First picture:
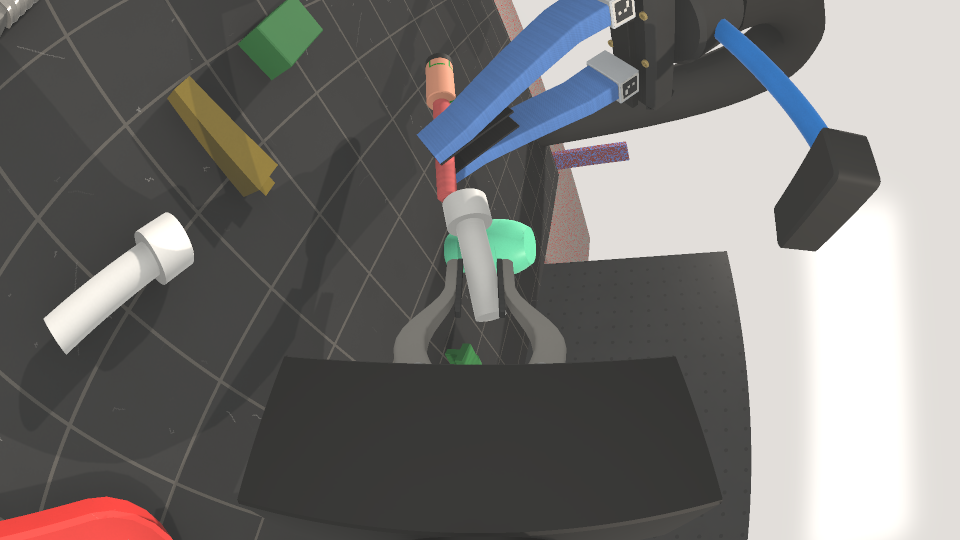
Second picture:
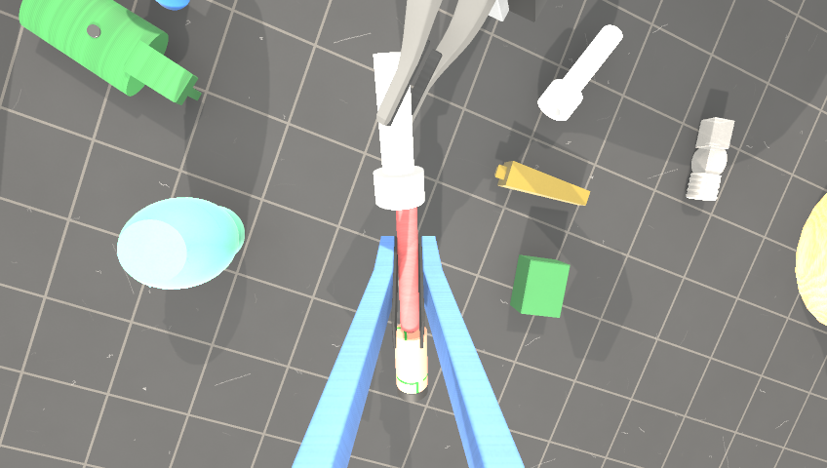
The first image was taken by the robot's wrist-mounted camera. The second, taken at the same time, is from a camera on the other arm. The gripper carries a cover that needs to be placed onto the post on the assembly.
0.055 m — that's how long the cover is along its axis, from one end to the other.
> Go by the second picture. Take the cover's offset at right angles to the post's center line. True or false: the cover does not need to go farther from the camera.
False

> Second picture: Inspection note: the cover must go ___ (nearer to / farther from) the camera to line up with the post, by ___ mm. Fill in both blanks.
Farther from, 7 mm

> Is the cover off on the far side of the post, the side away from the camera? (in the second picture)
No

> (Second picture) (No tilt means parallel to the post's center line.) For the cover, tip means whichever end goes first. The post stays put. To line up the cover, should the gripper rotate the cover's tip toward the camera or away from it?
Rotate the tip 6.2° toward the camera.

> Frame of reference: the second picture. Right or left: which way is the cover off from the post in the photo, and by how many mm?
Left, 2 mm

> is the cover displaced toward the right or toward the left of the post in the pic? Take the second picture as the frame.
toward the left

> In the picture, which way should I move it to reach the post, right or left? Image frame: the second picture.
right
